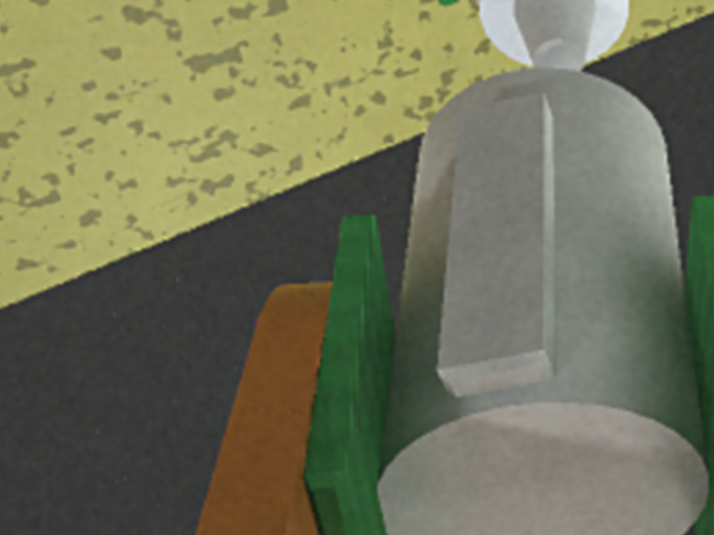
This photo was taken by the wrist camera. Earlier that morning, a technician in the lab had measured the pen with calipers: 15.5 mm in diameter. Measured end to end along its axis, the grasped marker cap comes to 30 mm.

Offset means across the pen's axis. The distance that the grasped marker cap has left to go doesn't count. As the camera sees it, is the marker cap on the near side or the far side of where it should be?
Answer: the far side
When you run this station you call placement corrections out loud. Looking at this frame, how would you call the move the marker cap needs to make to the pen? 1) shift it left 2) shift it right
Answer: 2
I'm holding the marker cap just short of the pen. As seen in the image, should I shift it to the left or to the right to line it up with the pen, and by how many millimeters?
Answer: To the right, 1.7 mm
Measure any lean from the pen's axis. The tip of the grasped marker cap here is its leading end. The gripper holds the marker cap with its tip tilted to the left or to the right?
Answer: The tip is tilted to the right.
